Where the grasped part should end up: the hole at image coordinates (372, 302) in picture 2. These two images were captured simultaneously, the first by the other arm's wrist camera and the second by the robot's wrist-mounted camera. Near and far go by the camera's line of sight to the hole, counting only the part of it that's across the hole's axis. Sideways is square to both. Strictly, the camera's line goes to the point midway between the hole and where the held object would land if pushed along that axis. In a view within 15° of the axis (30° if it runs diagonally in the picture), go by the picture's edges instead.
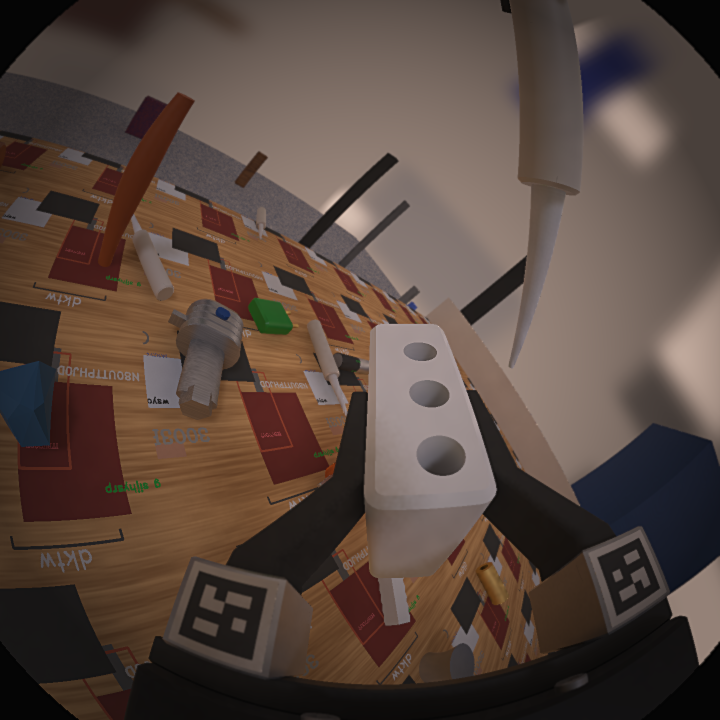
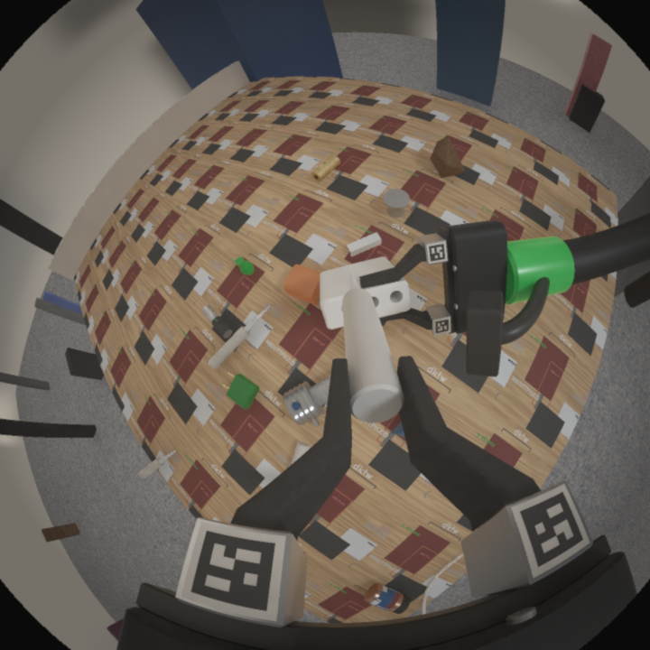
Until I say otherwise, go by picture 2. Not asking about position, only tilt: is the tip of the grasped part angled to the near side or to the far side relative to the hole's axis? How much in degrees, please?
3° to the far side
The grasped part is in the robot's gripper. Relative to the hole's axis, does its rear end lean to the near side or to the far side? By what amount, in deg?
3° to the near side
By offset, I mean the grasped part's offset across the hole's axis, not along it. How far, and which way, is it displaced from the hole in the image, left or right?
7 mm left
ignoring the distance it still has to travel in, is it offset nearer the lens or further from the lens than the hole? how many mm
nearer the lens, 29 mm
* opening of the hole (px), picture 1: (429, 393)
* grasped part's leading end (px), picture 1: (510, 366)
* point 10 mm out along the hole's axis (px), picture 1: (433, 361)
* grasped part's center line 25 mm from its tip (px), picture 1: (532, 288)
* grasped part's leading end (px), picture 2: (351, 273)
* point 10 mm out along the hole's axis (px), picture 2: (374, 308)
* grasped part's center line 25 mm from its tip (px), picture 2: (353, 284)
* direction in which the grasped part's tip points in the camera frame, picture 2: [0.03, -0.48, 0.88]
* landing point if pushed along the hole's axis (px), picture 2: (351, 273)
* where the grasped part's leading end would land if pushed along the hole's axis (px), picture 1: (510, 367)
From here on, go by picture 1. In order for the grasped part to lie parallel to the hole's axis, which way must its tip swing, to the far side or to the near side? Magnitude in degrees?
3° to the far side
